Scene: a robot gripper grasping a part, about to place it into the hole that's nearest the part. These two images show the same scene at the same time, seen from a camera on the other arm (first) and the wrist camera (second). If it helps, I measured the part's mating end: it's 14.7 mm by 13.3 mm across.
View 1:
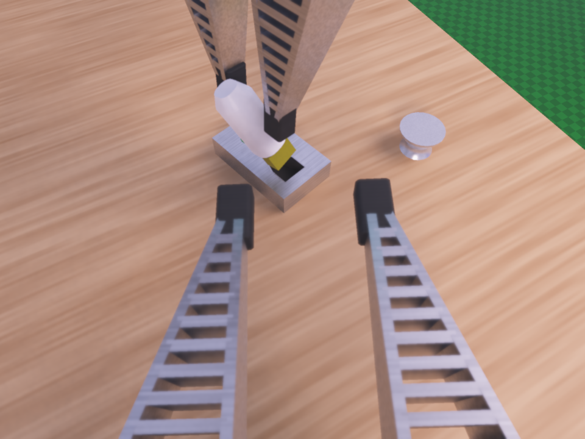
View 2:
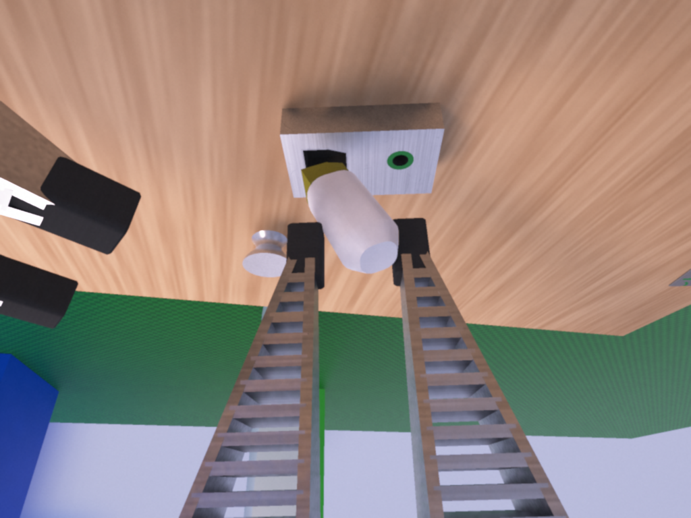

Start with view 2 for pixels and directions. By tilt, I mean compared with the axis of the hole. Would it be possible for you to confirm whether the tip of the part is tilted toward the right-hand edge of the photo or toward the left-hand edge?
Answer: It is tilted toward the left-hand edge.
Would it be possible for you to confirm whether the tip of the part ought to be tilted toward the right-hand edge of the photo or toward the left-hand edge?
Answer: It ought to be tilted toward the right-hand edge.
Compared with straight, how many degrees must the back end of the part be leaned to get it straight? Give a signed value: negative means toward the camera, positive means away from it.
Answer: +21°
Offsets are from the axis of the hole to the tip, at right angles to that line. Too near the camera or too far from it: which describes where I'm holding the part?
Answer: Too near the camera.
